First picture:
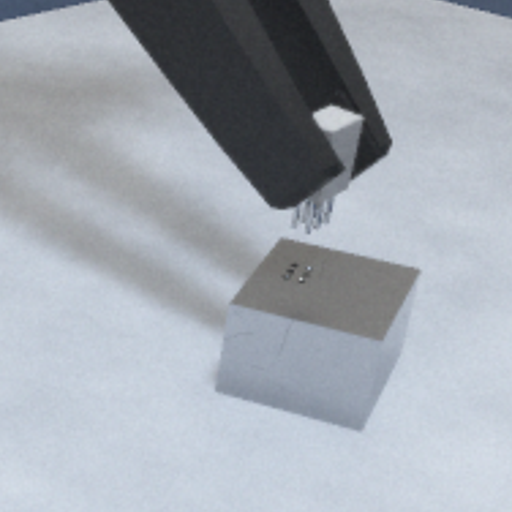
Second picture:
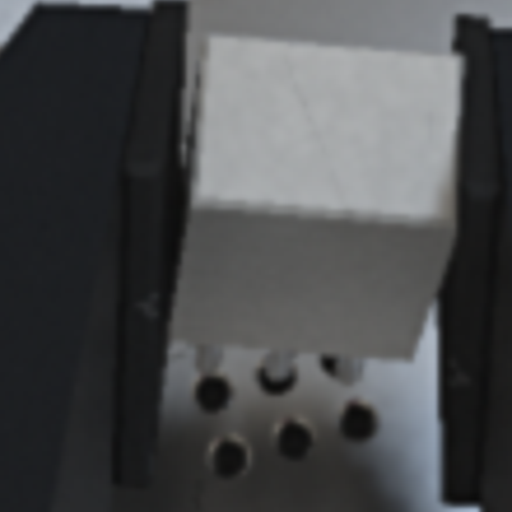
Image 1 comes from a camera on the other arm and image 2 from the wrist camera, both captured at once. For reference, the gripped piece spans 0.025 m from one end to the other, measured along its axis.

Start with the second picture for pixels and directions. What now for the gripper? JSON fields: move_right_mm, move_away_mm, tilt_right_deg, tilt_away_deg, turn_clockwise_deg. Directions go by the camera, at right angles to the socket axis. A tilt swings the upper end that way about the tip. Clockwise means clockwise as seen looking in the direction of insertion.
{"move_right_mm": 0.6, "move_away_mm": -0.3, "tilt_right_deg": -4, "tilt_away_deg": -3, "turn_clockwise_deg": -19}
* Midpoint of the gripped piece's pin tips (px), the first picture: [309, 225]
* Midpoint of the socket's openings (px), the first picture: [298, 272]
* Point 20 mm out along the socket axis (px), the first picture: [314, 187]
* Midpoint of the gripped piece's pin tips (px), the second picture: [279, 331]
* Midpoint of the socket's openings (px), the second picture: [285, 406]
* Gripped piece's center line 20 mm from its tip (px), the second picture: [318, 170]
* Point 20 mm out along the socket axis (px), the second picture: [295, 283]
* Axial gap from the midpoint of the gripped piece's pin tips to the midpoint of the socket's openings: 11 mm
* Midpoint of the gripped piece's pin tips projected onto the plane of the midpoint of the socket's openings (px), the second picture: [274, 398]
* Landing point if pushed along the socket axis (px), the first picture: [301, 272]
